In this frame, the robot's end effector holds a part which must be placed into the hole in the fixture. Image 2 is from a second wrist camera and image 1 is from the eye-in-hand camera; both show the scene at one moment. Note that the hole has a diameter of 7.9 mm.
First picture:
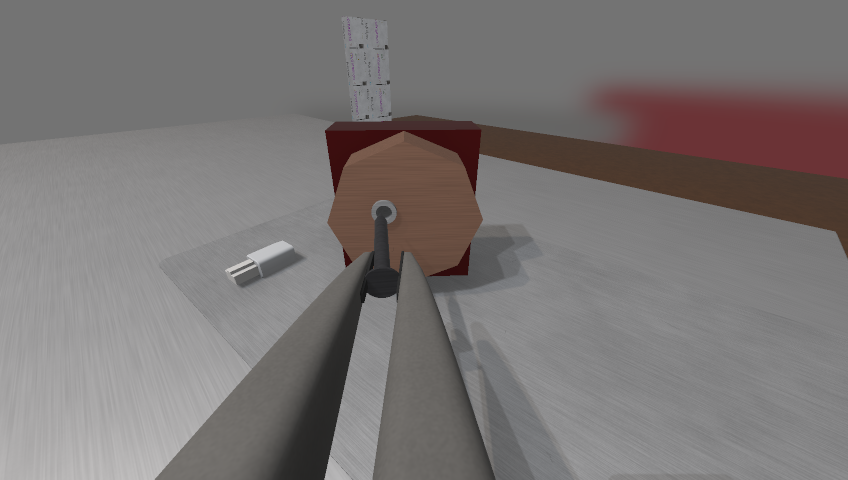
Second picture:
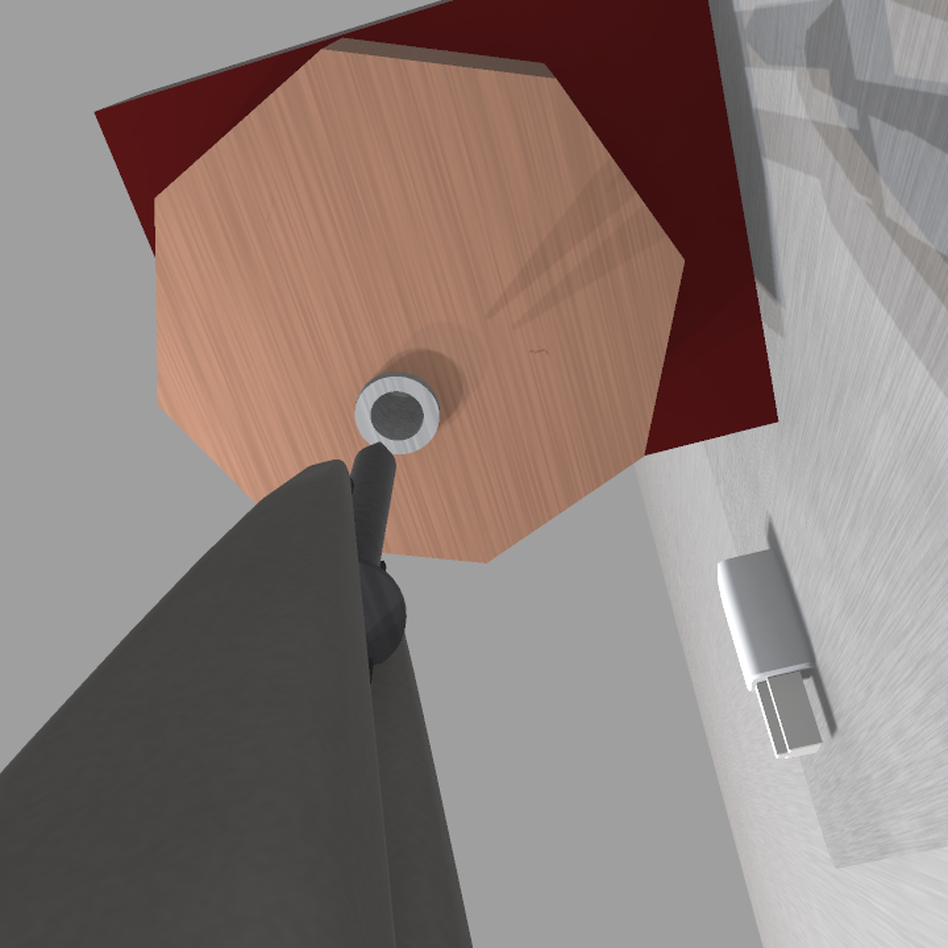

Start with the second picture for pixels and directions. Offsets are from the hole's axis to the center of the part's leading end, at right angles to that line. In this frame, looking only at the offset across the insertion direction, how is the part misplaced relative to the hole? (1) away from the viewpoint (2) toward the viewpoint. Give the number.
1
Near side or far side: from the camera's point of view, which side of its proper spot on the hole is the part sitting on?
Far side
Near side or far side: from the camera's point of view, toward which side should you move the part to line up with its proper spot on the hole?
Near side
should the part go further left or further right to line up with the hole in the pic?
further right
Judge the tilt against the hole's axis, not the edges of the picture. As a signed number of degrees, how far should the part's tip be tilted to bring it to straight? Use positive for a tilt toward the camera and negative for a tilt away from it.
+5°
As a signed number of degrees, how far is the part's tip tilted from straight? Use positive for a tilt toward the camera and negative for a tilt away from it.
-5°
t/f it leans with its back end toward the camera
true
